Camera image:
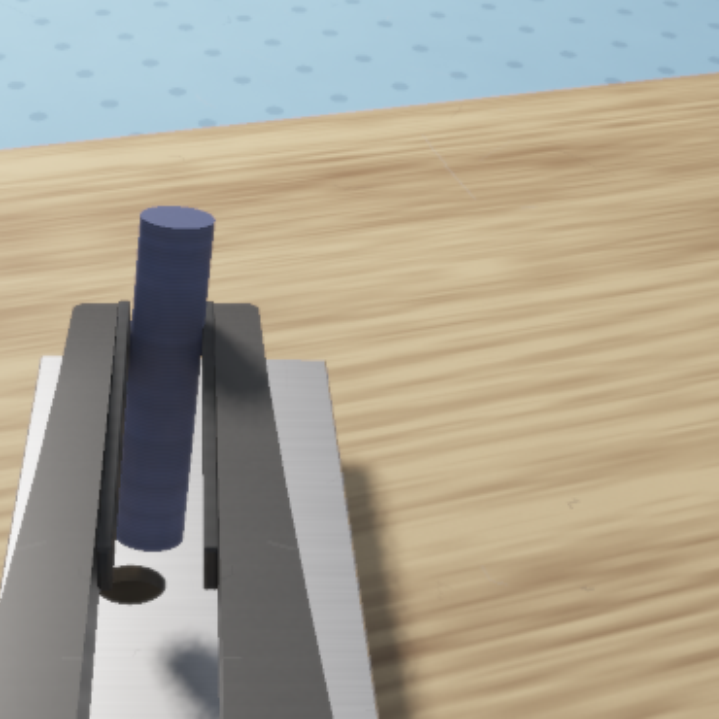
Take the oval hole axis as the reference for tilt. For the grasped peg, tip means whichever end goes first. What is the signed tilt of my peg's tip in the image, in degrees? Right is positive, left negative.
-3.8°
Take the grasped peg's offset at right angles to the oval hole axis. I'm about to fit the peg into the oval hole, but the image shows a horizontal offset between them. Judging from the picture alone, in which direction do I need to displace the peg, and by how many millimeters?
Left, 2.6 mm.
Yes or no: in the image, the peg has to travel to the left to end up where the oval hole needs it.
Yes
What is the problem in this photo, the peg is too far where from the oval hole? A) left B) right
B
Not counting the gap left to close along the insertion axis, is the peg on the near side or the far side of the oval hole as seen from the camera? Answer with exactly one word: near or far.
near
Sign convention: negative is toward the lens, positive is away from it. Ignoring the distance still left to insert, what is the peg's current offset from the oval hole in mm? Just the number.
-1.6
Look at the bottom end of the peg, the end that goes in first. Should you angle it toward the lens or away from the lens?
away
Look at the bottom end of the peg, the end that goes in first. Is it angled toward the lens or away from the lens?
toward
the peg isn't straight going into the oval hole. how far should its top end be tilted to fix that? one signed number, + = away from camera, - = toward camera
-6.2°
